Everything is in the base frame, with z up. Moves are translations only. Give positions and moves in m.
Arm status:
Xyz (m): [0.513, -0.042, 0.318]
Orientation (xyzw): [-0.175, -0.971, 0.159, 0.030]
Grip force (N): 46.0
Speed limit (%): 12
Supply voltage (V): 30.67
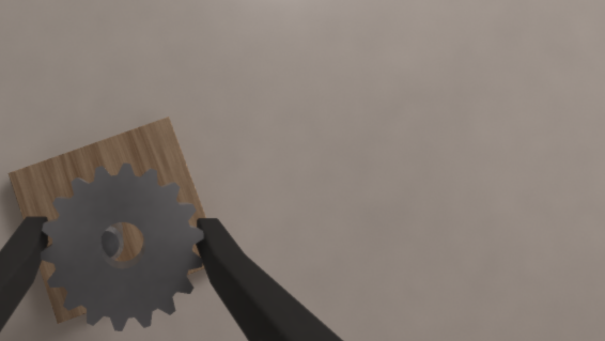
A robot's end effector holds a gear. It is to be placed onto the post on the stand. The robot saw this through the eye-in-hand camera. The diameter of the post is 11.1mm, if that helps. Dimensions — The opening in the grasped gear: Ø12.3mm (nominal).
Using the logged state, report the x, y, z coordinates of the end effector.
[0.513, -0.042, 0.318]
